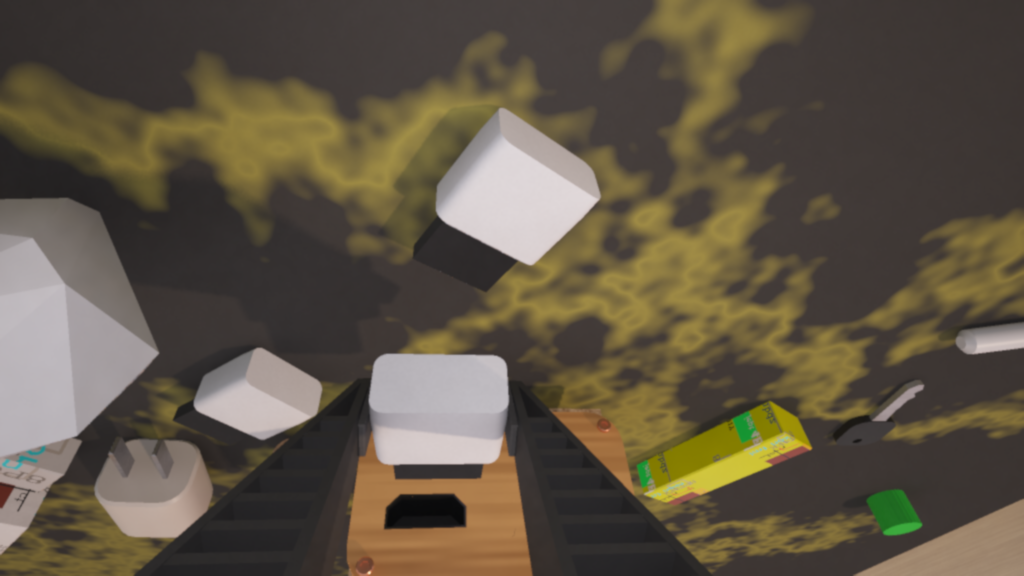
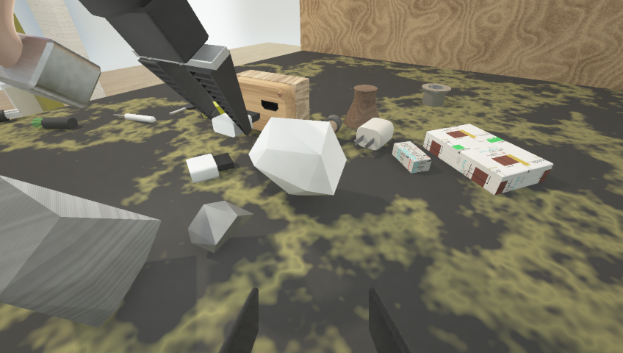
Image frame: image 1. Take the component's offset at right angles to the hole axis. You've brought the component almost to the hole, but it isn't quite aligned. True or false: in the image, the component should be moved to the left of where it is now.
True
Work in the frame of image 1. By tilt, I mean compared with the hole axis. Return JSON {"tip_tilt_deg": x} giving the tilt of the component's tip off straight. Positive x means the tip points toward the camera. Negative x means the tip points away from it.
{"tip_tilt_deg": -2}
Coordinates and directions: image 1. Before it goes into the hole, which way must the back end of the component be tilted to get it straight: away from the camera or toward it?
The back end must be tilted 2° away from the camera.
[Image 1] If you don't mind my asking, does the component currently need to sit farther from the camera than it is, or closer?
closer
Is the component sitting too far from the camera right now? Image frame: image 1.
Yes
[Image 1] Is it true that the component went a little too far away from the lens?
Yes
